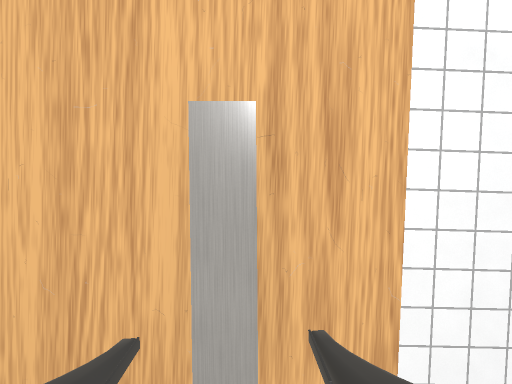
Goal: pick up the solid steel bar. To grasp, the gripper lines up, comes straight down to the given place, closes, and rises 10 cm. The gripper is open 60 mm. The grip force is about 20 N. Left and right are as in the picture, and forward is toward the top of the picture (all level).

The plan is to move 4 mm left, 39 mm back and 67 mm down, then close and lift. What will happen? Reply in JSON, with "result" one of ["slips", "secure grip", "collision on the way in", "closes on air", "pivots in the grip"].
{"result": "pivots in the grip"}

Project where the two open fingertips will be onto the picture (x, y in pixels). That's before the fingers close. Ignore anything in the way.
(171, 355) and (280, 350)

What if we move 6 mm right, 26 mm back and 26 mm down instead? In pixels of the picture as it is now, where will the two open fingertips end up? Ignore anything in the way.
(172, 373) and (310, 367)

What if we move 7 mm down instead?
(144, 333) and (303, 326)

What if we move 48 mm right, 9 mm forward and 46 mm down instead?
(267, 278) and (388, 273)
